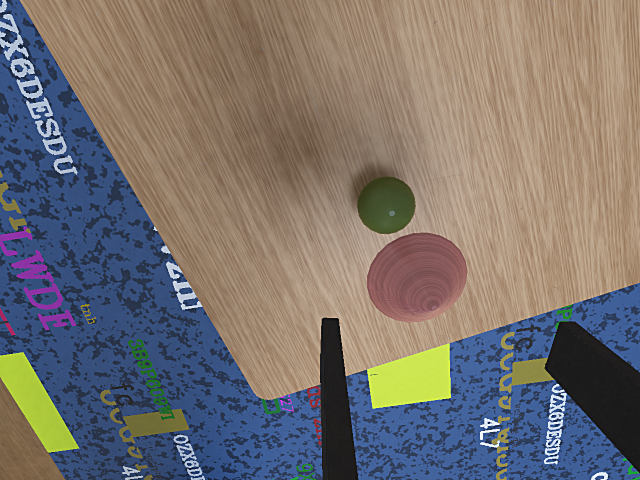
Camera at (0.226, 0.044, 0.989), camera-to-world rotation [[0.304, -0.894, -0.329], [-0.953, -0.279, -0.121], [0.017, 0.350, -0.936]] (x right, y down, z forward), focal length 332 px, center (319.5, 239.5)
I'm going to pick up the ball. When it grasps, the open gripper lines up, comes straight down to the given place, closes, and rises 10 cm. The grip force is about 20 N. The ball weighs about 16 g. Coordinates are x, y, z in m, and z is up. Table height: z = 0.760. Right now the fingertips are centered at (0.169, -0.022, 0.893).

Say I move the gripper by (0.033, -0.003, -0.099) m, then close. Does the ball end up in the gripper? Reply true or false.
false

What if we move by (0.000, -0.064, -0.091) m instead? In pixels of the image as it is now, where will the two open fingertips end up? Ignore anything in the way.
(423, 273) and (540, 275)

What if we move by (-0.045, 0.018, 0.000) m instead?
(255, 421) and (448, 422)

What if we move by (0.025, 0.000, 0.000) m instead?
(362, 278) and (589, 282)

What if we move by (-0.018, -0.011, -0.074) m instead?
(337, 288) and (465, 290)
